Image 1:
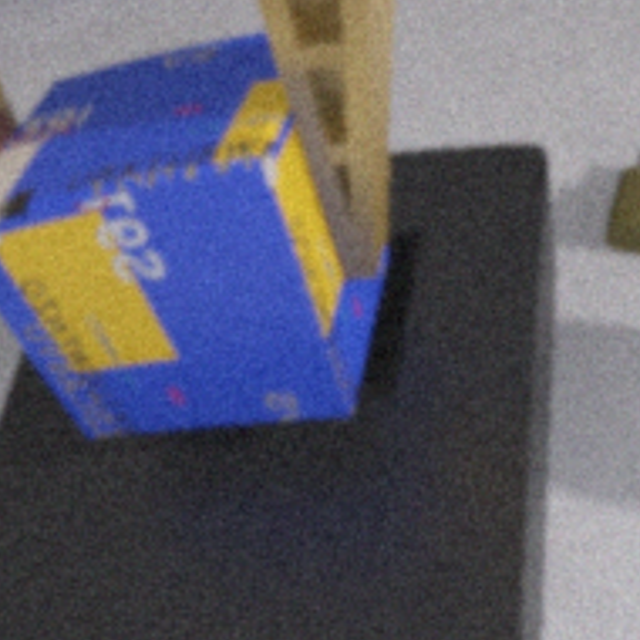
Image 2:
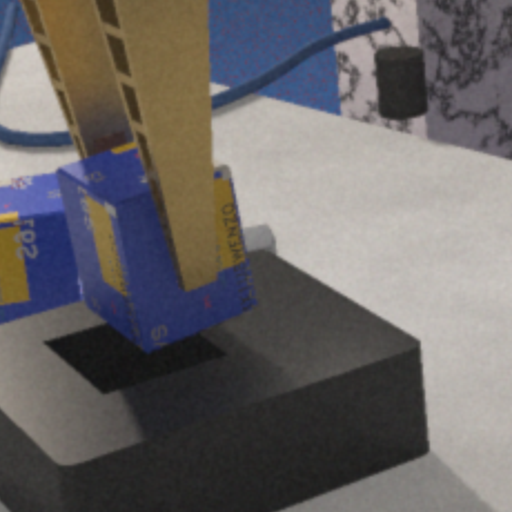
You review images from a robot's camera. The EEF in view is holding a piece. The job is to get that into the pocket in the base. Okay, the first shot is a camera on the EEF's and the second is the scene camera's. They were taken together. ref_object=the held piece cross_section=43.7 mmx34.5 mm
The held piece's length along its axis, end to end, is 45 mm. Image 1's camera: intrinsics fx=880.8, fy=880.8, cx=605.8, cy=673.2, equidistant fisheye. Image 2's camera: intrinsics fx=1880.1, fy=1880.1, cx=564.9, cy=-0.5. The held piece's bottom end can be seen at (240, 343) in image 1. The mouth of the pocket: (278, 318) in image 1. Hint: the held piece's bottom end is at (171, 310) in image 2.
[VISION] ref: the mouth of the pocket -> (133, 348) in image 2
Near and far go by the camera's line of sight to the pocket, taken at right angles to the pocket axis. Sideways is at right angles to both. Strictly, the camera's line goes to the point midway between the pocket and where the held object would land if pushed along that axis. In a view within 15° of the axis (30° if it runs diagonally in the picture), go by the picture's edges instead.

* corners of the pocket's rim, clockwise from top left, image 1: (187, 257), (422, 230), (395, 397), (135, 418)
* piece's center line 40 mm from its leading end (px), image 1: (150, 141)
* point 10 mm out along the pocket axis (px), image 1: (260, 280)
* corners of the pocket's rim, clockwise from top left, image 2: (42, 342), (161, 306), (228, 354), (103, 395)
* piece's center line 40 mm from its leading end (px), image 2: (144, 182)
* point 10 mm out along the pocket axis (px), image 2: (129, 316)
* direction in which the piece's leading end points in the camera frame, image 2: [0.13, 0.95, 0.28]
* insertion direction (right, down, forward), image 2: [0.06, 0.97, 0.24]
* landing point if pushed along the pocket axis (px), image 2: (174, 337)
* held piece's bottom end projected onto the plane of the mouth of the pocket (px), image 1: (257, 374)
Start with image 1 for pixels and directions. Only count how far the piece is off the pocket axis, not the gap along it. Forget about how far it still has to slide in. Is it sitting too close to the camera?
Yes
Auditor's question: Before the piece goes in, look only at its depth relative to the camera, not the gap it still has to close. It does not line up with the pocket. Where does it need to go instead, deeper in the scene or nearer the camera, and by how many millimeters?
Deeper in the scene, 9.6 mm
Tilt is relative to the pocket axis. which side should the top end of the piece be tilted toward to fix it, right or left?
left
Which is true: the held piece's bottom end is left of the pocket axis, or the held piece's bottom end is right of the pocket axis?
left
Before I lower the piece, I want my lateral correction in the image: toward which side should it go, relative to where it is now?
The right.
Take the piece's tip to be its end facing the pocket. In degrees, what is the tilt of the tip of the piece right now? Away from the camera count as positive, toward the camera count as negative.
-3.8°
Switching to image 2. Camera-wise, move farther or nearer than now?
Nearer
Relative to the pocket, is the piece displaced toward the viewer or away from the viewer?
Away from the viewer
